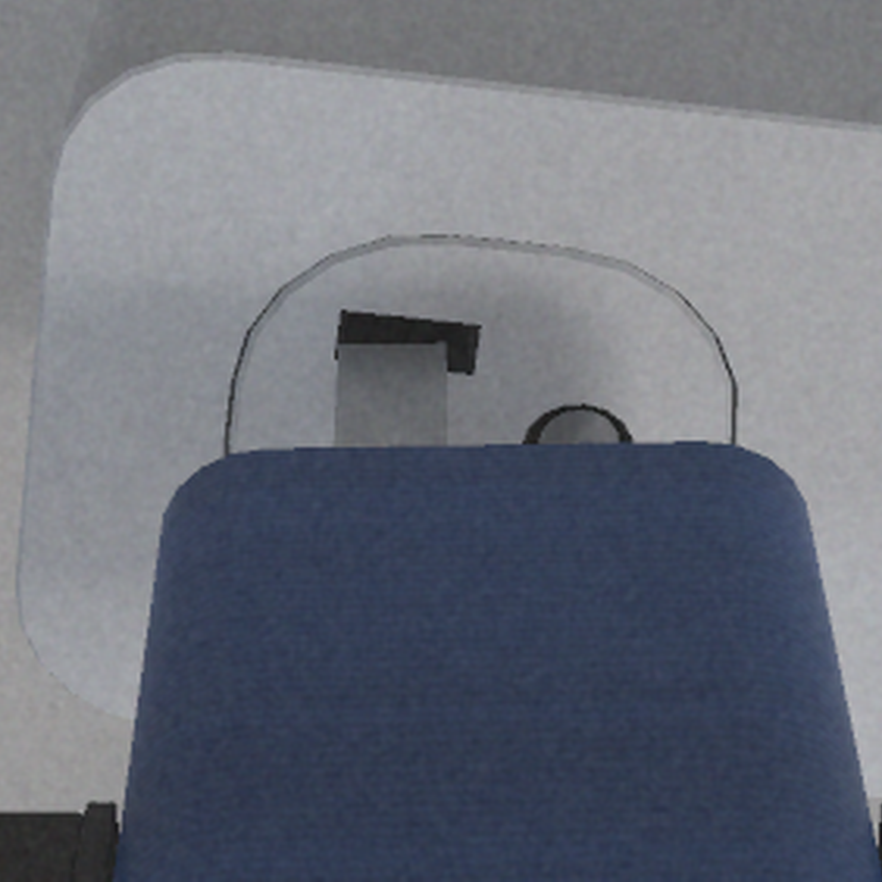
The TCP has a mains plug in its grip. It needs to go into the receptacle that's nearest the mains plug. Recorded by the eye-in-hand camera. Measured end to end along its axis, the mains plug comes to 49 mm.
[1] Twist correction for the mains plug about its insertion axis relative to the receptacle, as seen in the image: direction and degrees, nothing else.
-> clockwise 7°
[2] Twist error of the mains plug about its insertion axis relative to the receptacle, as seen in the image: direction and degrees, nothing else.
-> counterclockwise 7°
